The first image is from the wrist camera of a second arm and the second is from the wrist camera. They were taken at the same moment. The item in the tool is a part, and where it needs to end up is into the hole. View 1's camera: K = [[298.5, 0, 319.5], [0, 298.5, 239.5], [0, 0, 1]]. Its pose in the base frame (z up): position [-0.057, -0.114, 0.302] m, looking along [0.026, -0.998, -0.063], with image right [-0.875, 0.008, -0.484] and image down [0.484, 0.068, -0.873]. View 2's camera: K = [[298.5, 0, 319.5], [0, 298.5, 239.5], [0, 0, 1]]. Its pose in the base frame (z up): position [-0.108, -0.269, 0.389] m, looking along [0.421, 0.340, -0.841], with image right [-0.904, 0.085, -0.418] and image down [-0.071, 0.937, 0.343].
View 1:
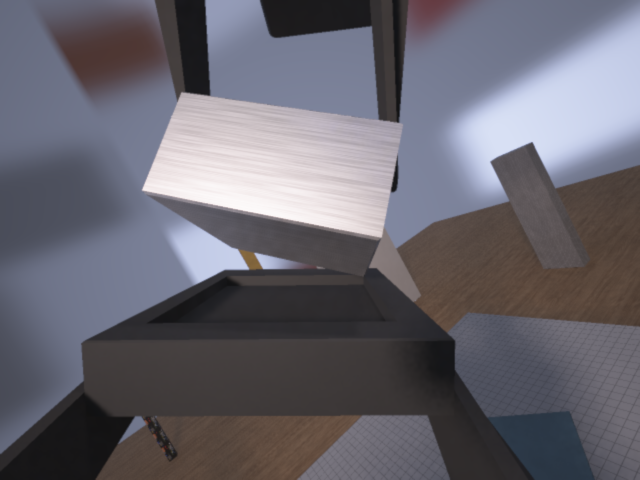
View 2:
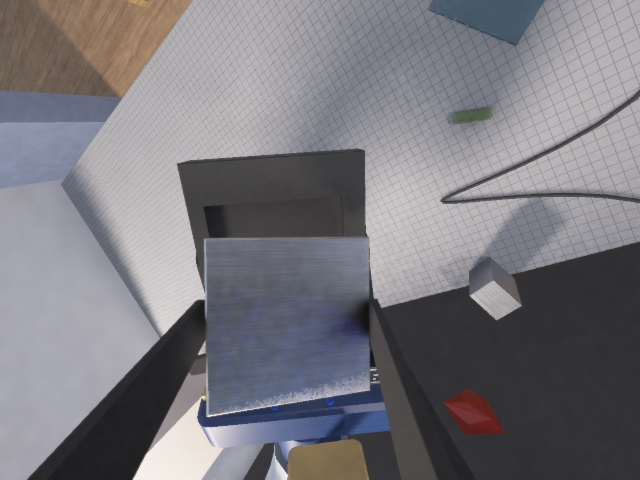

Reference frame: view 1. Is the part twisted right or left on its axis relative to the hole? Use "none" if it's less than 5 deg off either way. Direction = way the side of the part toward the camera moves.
left
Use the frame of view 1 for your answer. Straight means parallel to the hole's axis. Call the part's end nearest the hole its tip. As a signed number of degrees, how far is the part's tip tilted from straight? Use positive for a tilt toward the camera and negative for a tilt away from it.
+16°
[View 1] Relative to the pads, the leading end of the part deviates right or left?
left
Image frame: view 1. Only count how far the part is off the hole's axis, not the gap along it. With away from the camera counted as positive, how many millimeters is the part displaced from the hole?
-9.3 mm
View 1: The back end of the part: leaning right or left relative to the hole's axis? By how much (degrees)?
right, 16 deg
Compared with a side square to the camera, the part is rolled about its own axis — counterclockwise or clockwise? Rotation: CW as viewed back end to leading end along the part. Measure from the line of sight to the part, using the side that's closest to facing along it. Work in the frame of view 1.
clockwise
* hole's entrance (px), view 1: (286, 291)
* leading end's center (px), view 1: (281, 245)
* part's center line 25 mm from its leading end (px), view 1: (301, 171)
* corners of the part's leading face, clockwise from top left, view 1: (145, 194), (377, 240), (363, 276), (231, 247)
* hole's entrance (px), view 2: (281, 265)
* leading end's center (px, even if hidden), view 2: (281, 302)
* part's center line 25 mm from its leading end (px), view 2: (292, 318)
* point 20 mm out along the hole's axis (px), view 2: (278, 286)
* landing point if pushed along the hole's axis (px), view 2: (283, 283)
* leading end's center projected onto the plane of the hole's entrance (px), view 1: (282, 299)
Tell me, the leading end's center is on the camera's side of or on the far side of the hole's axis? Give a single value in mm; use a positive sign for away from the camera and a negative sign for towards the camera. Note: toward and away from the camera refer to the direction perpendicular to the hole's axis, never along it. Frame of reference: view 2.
9.3
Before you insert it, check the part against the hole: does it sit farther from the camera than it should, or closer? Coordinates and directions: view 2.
Farther
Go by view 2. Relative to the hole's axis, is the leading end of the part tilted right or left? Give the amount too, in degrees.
left, 9 deg
